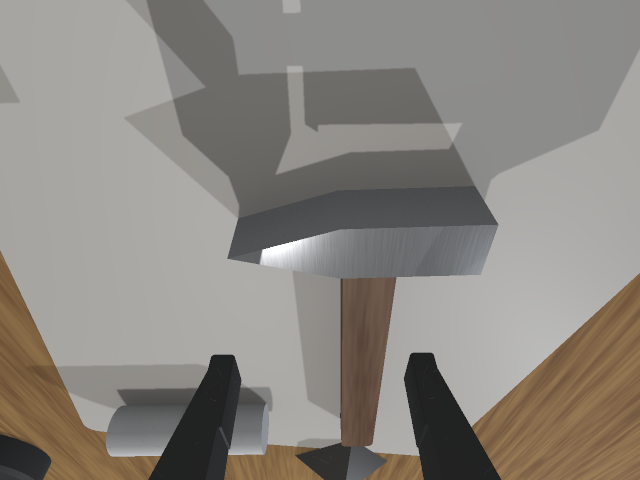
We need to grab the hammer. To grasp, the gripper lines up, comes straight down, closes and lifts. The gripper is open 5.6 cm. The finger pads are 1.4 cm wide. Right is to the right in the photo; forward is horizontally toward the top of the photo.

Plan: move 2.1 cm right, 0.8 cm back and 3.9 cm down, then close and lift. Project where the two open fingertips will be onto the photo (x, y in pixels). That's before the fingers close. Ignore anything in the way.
[305, 294] and [435, 293]

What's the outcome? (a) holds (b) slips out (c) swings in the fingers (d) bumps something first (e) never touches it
a

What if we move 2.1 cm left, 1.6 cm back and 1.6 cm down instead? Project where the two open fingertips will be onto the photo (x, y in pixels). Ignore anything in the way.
[198, 353] and [339, 352]
